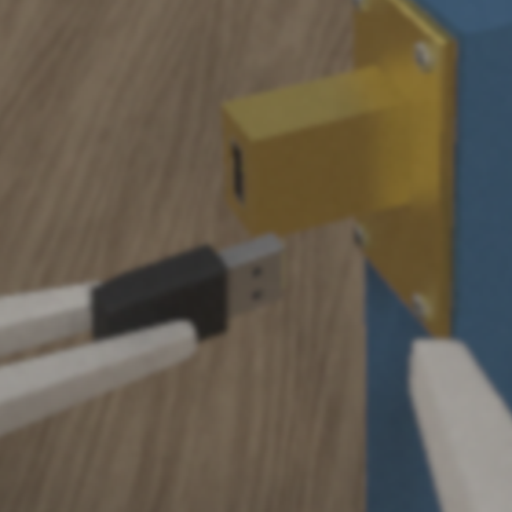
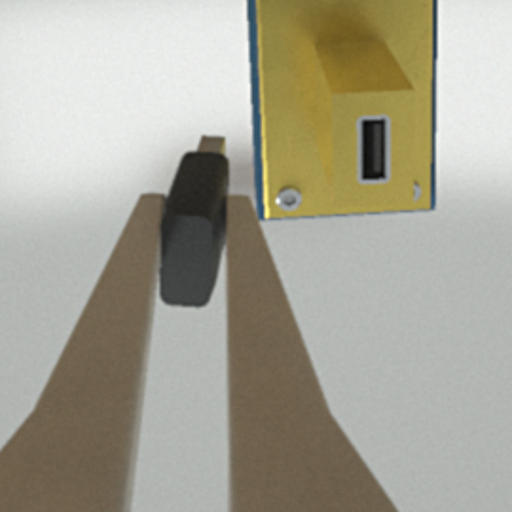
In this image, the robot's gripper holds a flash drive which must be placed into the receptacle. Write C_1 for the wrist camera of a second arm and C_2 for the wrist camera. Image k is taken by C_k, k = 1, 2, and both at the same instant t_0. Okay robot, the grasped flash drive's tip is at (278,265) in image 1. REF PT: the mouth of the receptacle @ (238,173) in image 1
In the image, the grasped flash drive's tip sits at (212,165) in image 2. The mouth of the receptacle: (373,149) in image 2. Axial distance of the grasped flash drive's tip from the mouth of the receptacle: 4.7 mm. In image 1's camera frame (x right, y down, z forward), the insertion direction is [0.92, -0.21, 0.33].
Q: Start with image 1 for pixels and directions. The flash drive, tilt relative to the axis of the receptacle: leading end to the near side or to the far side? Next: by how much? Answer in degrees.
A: Far side, 5°

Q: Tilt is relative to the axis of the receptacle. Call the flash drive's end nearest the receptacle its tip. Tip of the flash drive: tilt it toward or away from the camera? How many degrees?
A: Toward, 5°

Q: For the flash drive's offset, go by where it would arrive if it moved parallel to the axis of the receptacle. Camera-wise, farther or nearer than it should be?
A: Nearer

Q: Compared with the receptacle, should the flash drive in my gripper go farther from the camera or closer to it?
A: It should go farther from the camera.

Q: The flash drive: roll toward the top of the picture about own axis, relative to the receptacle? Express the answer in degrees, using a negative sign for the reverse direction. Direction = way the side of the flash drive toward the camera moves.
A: -5

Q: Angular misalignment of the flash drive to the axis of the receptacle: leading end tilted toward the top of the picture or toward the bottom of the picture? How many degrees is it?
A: Up, 4°

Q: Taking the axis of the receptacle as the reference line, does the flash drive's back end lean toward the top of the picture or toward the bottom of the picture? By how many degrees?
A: Down, 4°
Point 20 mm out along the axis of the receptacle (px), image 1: (139,198)
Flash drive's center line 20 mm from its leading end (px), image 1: (177,302)
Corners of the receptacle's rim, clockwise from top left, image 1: (232,140), (242,151), (244,206), (235,193)
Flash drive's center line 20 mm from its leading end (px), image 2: (198,216)
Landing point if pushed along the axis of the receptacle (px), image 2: (212,155)
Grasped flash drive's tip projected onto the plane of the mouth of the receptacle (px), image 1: (303,259)

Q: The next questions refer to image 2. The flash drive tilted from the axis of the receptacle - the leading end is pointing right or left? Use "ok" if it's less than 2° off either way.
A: Right

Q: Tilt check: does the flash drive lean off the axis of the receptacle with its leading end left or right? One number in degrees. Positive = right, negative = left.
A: 6
